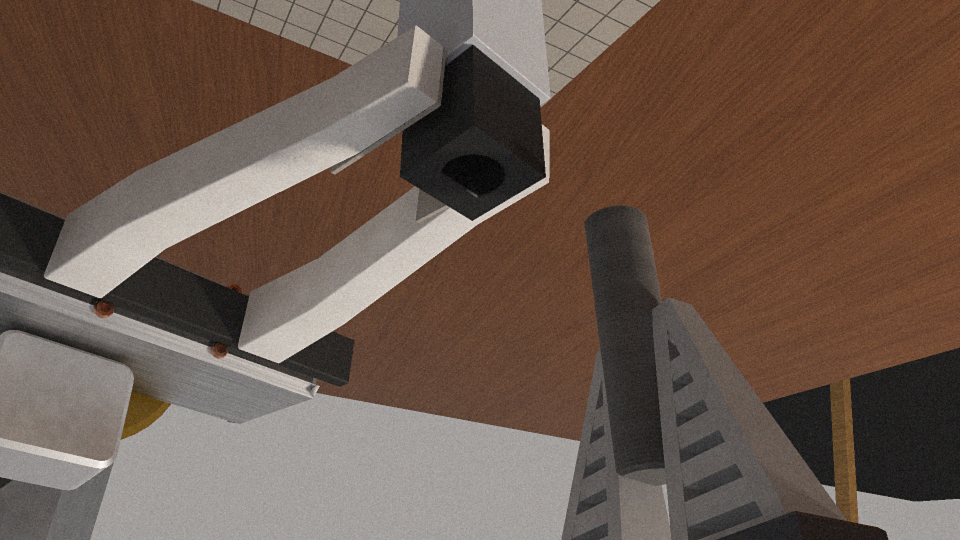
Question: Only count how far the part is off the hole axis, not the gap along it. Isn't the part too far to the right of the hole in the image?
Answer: Yes
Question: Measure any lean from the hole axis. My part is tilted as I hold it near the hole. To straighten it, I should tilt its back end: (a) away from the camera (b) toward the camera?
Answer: b
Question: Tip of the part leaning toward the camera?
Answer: Yes
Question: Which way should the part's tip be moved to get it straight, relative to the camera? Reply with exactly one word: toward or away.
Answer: away
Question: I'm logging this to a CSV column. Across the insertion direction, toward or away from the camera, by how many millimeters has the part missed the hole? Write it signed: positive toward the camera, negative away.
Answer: -4.1
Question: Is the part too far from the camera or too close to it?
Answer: Too far from the camera, by 4.1 mm.
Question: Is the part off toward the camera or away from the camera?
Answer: away from the camera
